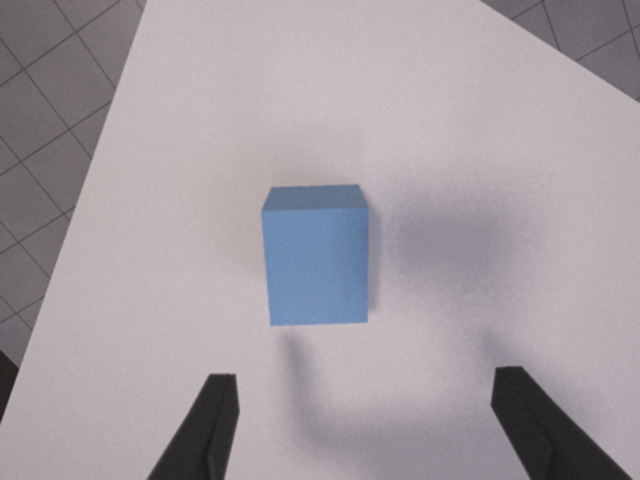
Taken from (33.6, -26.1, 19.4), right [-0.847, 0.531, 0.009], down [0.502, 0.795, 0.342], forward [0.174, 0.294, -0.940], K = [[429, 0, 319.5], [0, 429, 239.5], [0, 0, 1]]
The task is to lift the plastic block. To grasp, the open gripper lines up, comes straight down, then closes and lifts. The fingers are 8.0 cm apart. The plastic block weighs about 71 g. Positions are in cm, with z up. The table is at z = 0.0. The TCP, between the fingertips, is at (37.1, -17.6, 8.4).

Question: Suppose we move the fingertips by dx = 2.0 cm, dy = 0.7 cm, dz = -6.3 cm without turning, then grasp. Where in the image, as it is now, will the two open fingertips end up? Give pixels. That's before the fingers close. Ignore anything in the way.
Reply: (235, 331) and (407, 326)

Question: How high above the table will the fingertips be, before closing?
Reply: 2.1 cm

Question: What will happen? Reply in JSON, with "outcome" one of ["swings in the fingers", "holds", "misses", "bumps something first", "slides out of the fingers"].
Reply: {"outcome": "misses"}

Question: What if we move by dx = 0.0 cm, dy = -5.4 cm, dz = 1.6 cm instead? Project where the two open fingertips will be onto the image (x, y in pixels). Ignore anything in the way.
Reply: (95, 284) and (426, 276)

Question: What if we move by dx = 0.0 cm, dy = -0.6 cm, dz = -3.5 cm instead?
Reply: (244, 321) and (451, 316)

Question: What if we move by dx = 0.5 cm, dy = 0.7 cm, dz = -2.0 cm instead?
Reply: (247, 375) and (467, 370)

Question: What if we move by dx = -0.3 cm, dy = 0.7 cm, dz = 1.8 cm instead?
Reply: (251, 447) and (537, 439)
